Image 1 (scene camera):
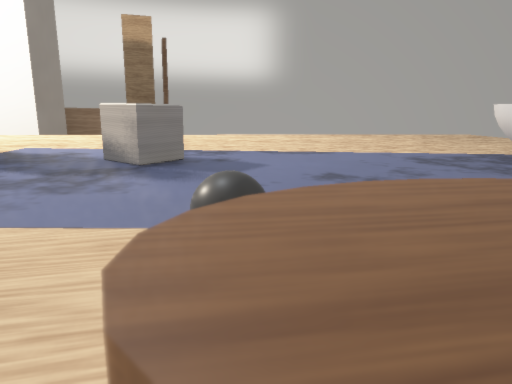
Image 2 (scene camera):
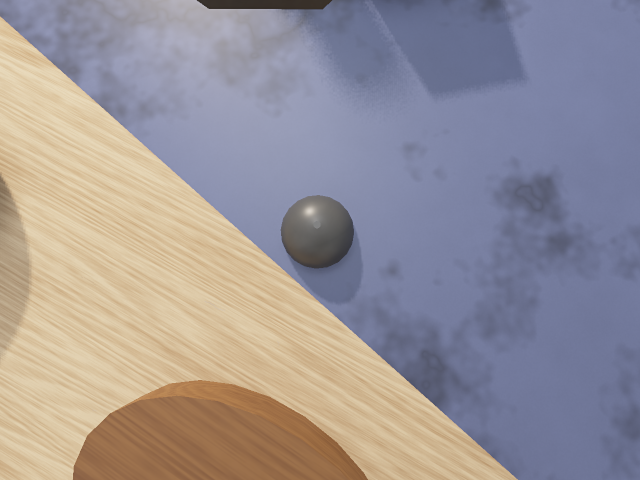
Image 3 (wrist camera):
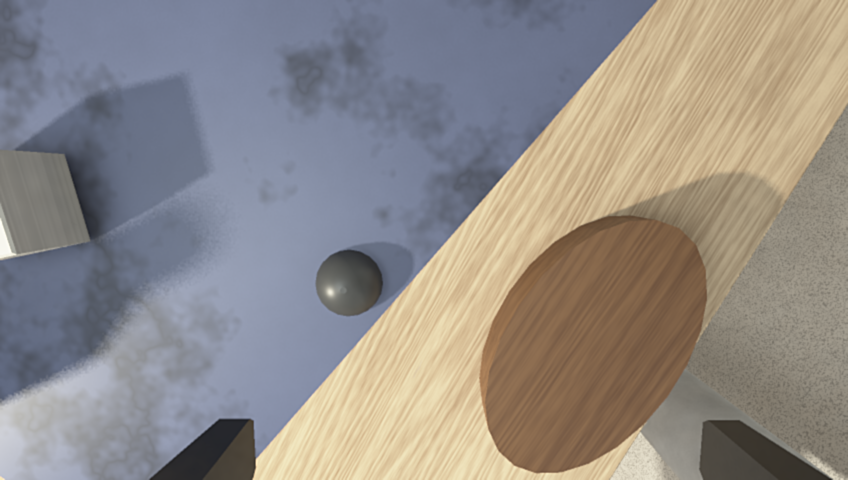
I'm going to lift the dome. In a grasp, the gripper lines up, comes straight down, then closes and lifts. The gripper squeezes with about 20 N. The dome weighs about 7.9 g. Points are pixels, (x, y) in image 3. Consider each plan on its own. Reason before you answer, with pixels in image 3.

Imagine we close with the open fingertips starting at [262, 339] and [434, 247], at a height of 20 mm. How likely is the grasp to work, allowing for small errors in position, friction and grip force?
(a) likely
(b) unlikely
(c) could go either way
Way in: clear.
Between the pads: nothing. They close 2 mm short of it.
Answer: b

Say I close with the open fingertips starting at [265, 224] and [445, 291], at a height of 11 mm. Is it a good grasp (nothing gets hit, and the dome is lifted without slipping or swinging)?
Way in: clear.
The fingers overlap it by 5 mm from their tips.
They meet a corner or a slope.
That's too steep for friction to hold.
Answer: No
